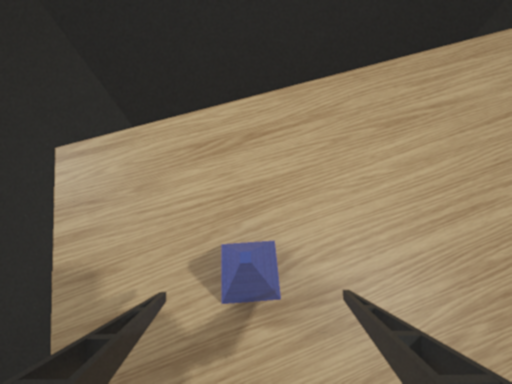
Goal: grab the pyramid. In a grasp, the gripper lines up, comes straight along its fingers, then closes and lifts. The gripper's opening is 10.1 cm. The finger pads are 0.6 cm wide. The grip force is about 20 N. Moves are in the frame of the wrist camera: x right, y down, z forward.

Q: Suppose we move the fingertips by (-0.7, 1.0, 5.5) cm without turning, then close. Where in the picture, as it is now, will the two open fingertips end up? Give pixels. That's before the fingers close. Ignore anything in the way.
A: (184, 276) and (307, 275)

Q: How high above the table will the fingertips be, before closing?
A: 3.1 cm

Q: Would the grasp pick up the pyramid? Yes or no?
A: Yes
